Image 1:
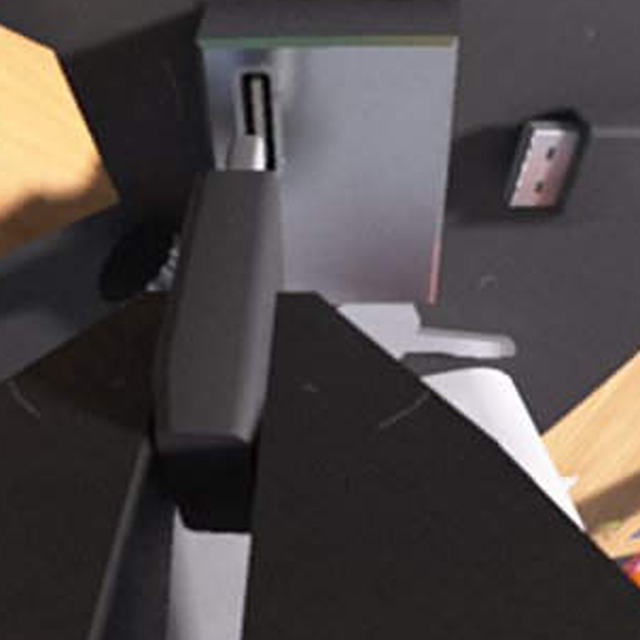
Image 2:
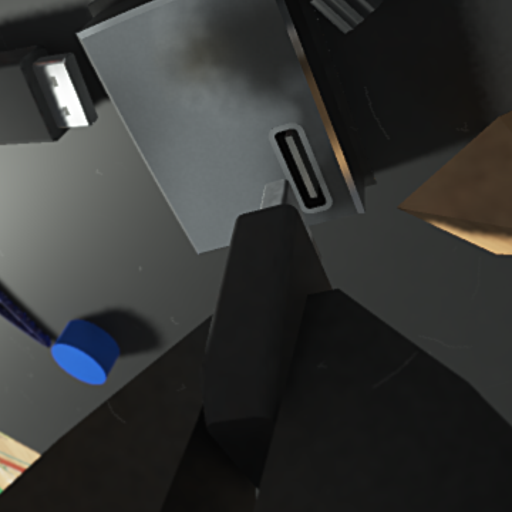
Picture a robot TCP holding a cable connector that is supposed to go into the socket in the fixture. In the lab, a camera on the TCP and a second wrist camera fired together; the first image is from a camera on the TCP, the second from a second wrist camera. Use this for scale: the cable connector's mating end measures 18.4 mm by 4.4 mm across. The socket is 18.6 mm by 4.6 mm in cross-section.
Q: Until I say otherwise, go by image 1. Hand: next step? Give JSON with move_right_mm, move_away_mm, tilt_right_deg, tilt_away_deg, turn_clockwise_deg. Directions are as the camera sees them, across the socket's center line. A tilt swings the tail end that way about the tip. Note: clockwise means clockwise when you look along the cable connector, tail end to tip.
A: {"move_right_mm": 0.1, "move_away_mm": 0.0, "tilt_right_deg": 0, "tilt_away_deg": 0, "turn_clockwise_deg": -1}

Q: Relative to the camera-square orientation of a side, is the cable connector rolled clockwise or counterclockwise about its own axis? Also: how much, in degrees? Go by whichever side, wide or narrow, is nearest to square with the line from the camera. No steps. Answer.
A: counterclockwise, 10°
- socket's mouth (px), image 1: (259, 124)
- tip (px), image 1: (249, 191)
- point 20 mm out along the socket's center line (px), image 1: (248, 204)
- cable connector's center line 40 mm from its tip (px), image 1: (218, 431)
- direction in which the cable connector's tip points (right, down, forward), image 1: [0.00, -0.60, 0.80]
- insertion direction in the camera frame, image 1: [0.00, -0.60, 0.80]
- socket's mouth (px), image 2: (301, 170)
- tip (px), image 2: (294, 222)
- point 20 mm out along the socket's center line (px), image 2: (292, 234)
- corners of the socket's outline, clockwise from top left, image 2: (272, 133), (295, 126), (328, 204), (306, 209)
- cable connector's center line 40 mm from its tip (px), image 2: (272, 416)
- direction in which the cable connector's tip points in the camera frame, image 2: [0.00, -0.60, 0.80]
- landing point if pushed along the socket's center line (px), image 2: (301, 169)
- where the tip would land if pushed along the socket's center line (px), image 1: (258, 125)
